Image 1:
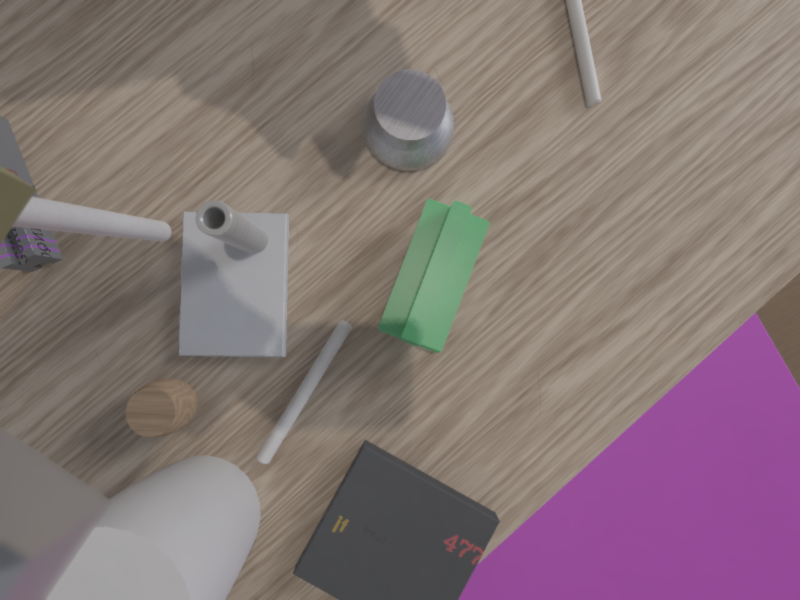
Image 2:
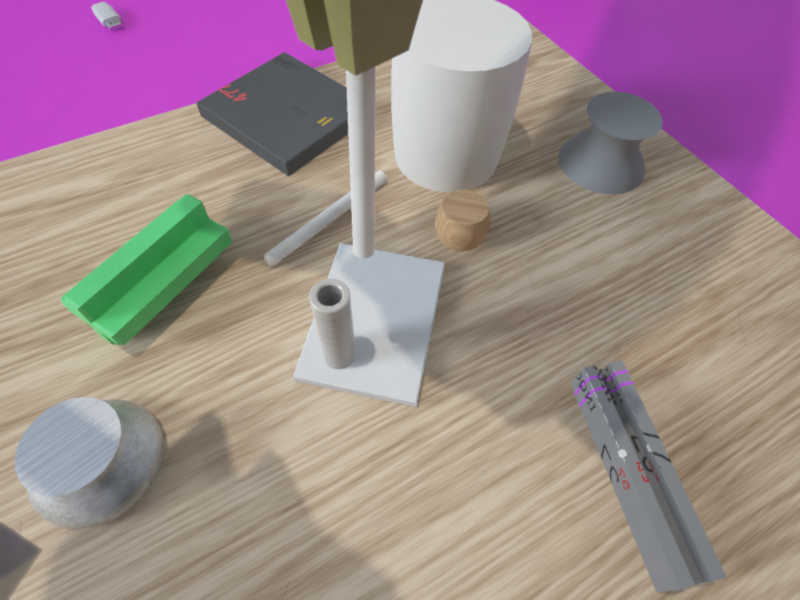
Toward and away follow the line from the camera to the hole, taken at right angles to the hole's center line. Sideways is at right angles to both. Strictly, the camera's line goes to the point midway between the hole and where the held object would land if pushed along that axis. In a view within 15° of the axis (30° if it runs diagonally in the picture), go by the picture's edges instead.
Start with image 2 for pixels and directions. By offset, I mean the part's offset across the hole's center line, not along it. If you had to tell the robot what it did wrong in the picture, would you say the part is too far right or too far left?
I'd say it's too far right.

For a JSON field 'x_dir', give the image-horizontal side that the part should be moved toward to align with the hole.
left

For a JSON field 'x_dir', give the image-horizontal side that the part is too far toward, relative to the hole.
right

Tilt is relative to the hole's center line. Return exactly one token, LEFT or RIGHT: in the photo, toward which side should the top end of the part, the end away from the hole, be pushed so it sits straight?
LEFT

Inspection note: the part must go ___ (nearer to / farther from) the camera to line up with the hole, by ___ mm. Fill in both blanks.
Nearer to, 4 mm

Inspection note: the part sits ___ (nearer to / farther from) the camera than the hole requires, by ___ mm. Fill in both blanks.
Farther from, 4 mm

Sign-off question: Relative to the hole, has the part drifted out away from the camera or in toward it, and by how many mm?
Out away from the camera, 4 mm

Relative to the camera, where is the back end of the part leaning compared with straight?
Away from the camera

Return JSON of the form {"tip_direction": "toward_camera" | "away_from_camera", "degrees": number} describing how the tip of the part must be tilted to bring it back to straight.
{"tip_direction": "away_from_camera", "degrees": 6.9}

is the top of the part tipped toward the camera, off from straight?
no
